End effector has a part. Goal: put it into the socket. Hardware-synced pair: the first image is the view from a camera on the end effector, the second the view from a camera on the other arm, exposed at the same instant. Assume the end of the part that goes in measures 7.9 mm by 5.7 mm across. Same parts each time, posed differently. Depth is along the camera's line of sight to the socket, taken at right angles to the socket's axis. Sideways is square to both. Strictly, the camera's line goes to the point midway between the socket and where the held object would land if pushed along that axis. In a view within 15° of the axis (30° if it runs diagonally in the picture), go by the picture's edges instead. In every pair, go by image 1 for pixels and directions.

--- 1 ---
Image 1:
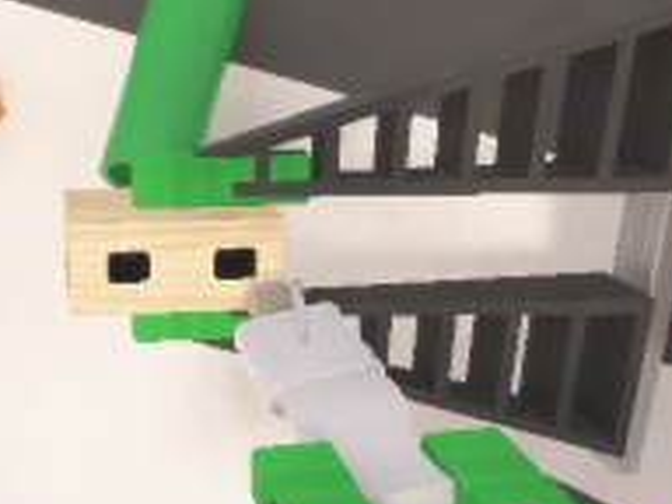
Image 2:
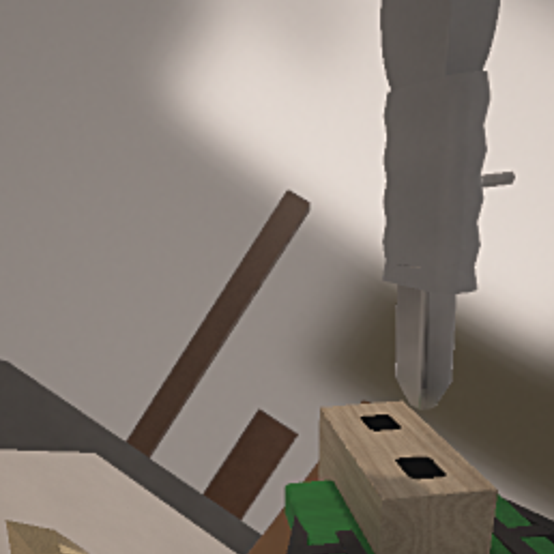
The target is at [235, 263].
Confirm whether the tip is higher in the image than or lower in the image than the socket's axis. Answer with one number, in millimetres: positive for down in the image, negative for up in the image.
1.7
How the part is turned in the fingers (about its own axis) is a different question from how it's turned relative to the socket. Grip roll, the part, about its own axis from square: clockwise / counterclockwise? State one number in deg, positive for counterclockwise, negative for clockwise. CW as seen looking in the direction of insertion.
10
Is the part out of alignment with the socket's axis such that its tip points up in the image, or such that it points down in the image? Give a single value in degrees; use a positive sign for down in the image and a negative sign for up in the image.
-2
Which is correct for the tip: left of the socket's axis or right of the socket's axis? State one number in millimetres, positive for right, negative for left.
3.0
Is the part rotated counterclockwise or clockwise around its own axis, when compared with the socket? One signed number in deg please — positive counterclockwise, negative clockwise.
12
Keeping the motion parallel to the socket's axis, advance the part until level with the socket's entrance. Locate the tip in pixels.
[250, 271]

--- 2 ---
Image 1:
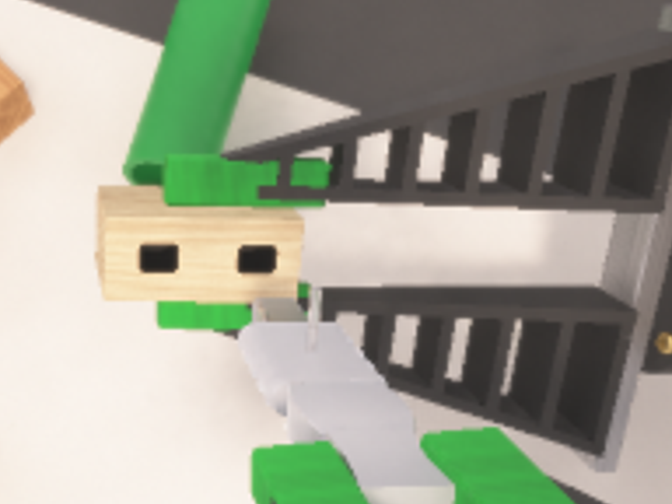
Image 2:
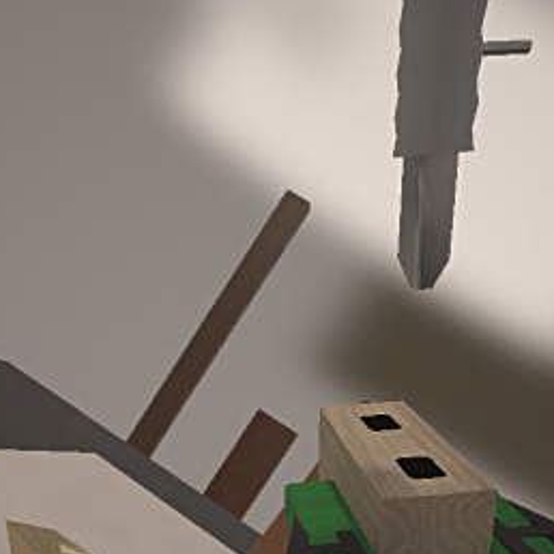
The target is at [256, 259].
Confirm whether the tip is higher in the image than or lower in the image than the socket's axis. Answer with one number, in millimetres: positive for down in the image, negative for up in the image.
0.4
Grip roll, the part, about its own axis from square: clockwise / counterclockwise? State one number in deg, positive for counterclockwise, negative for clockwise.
-3
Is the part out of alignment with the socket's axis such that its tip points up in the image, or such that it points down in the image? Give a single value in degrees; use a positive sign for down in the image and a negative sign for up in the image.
0
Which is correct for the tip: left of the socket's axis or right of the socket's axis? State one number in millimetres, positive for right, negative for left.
-3.8
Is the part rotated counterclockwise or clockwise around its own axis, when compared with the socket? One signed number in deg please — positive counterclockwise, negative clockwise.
2
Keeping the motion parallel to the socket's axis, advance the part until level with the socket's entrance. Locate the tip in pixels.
[239, 261]

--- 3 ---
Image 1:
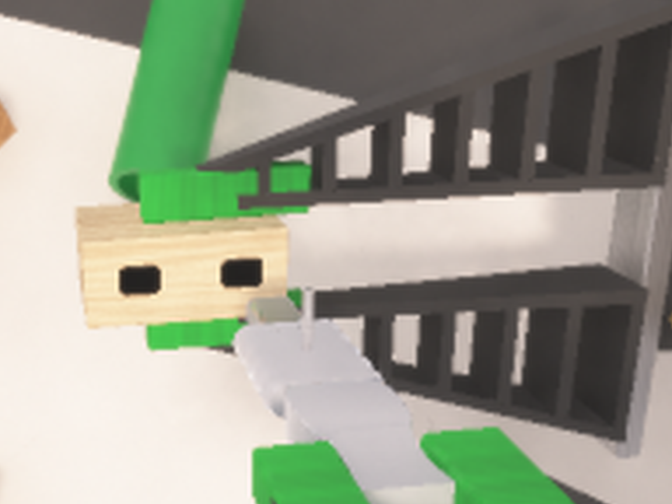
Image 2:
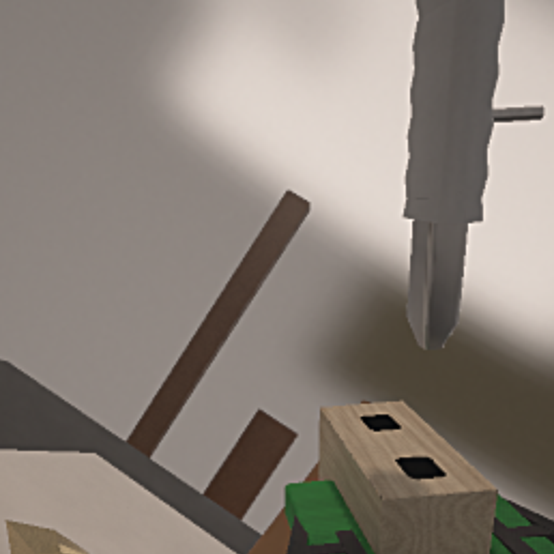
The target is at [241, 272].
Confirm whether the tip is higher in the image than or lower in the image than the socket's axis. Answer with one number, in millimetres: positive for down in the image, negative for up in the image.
0.0
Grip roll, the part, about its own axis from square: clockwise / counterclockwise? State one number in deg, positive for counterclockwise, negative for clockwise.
0
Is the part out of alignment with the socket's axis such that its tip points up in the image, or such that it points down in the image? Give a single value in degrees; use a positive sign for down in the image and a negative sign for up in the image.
0
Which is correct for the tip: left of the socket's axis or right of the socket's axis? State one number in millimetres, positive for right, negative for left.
0.0
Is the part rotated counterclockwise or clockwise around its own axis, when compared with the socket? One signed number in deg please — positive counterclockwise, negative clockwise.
0
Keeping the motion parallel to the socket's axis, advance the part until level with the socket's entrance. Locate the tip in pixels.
[241, 272]

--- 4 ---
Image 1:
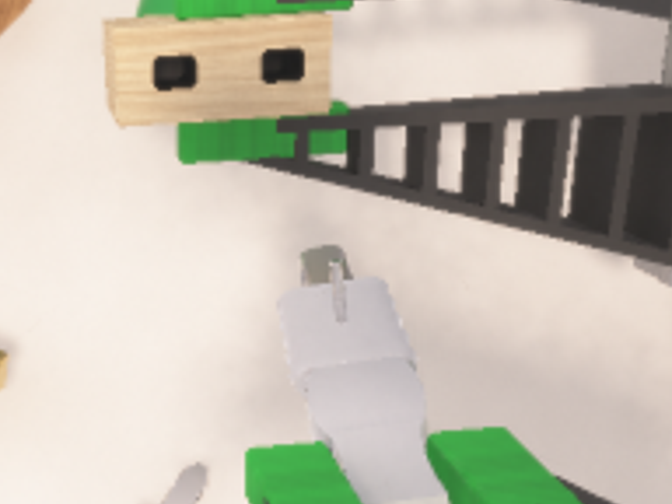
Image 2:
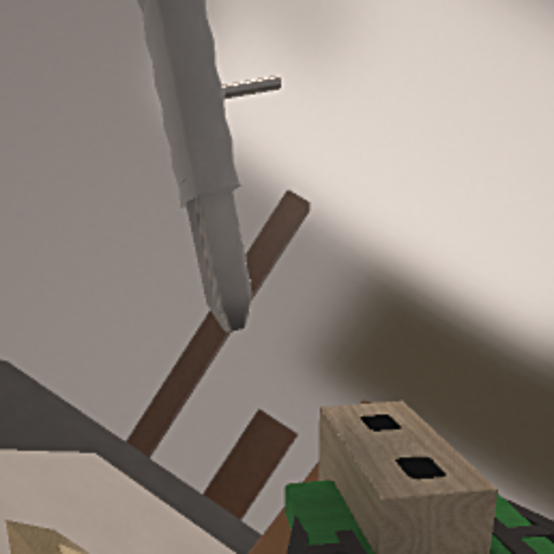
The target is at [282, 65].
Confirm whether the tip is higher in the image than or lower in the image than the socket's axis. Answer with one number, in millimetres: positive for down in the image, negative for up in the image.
30.1
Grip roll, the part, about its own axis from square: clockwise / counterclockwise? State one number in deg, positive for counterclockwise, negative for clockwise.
9
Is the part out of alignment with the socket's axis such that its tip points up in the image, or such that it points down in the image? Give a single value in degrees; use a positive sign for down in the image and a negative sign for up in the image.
-8
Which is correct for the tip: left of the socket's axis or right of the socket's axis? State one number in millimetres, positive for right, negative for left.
2.6
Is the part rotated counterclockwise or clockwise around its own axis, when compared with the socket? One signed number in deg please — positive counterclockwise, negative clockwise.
9
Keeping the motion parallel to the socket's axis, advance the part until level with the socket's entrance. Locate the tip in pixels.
[285, 219]

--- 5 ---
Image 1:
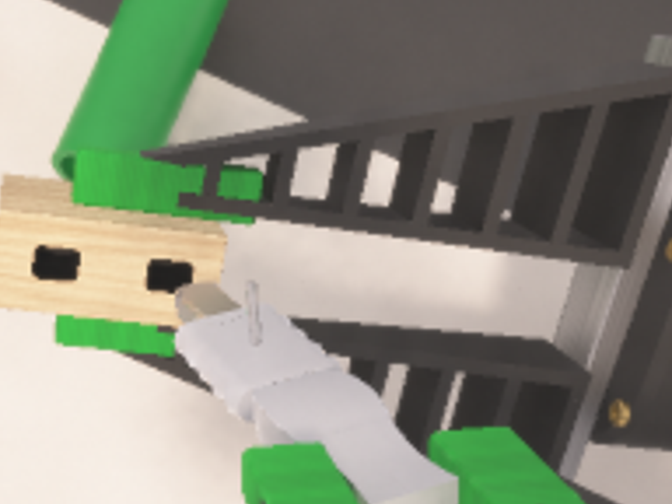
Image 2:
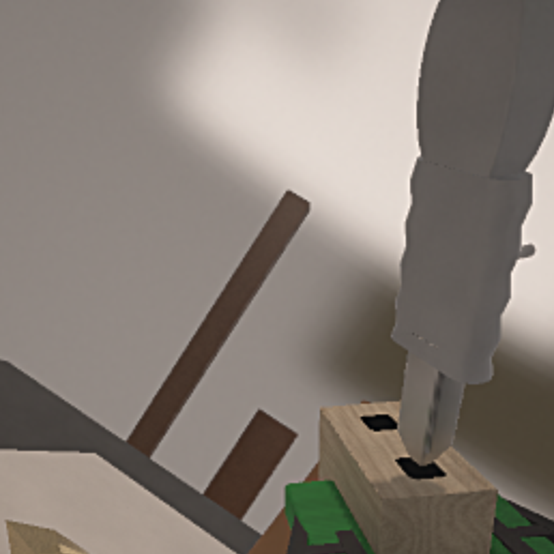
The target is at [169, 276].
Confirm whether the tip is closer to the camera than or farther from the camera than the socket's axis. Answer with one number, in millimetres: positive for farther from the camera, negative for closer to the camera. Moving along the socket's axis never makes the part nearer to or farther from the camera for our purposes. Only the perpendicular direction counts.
2.9
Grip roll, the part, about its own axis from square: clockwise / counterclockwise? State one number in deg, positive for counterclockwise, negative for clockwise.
6
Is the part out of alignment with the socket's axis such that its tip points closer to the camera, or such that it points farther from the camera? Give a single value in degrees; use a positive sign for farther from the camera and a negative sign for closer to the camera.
-7
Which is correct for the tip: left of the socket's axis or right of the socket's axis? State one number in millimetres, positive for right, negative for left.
2.0
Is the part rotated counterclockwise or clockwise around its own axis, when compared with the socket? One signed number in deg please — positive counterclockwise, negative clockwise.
17
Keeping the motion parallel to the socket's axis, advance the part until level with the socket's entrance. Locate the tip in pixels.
[185, 285]

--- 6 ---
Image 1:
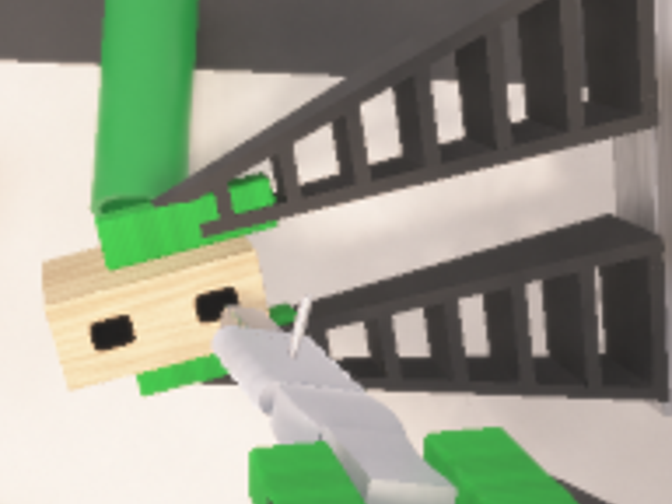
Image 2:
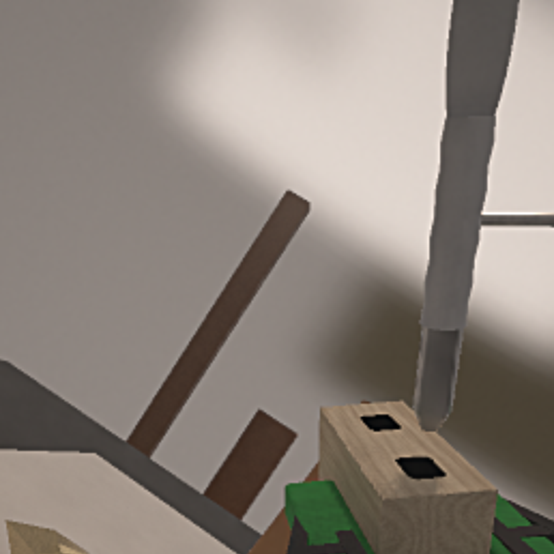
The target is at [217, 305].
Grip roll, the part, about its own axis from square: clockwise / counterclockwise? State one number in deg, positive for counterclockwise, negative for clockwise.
-14
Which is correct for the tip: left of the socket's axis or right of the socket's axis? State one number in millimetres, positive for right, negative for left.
2.1
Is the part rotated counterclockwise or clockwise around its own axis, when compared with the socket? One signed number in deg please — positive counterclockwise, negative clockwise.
-25
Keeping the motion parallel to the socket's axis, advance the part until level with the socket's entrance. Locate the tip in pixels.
[227, 301]
